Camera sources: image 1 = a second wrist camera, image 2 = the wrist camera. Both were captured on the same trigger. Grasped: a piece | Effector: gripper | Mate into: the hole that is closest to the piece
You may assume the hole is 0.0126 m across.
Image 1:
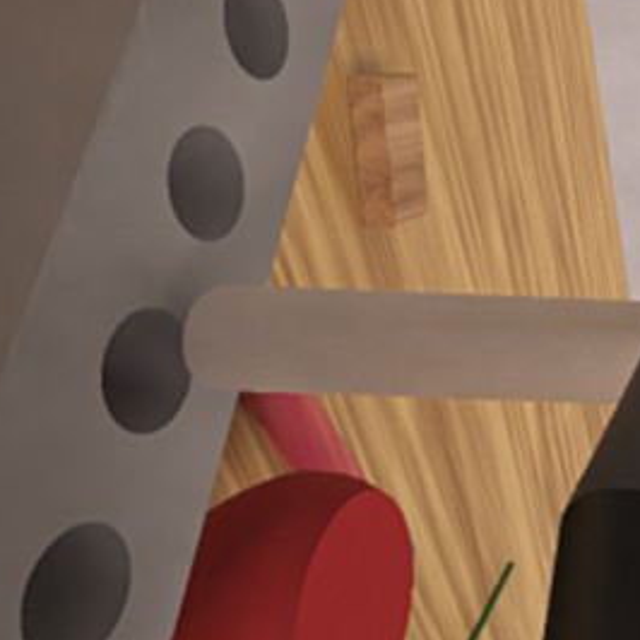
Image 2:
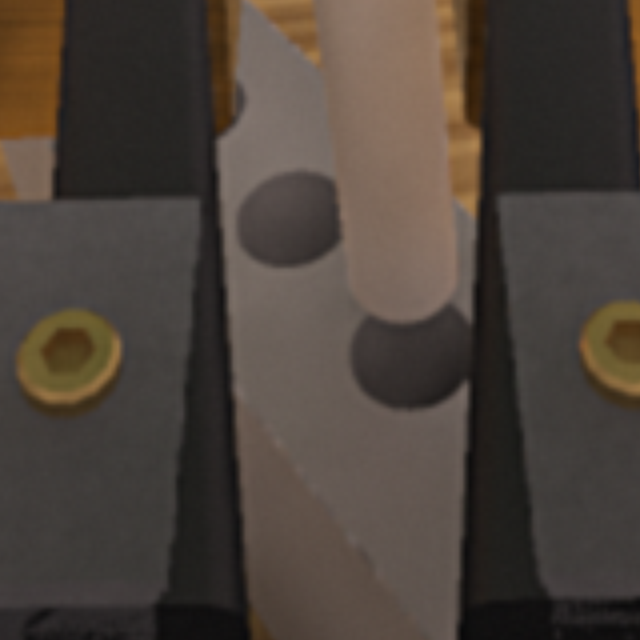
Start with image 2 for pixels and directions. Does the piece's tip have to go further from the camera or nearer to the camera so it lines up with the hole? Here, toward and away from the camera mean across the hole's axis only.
nearer
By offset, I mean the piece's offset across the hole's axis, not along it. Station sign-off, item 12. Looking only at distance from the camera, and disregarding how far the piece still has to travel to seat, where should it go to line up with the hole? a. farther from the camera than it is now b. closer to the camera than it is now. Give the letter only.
b
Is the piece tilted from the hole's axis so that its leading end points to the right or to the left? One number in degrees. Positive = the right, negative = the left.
-3
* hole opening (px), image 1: (149, 370)
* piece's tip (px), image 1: (214, 336)
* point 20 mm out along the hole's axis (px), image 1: (353, 370)
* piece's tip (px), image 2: (404, 278)
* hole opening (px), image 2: (412, 350)
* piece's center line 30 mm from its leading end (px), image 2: (380, 56)
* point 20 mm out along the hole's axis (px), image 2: (387, 208)
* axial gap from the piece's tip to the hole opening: 3.3 mm
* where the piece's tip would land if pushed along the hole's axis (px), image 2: (408, 301)
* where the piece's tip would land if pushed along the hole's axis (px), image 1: (182, 336)
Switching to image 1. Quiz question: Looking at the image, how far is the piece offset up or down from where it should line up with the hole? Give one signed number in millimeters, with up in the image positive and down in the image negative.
+3.4 mm
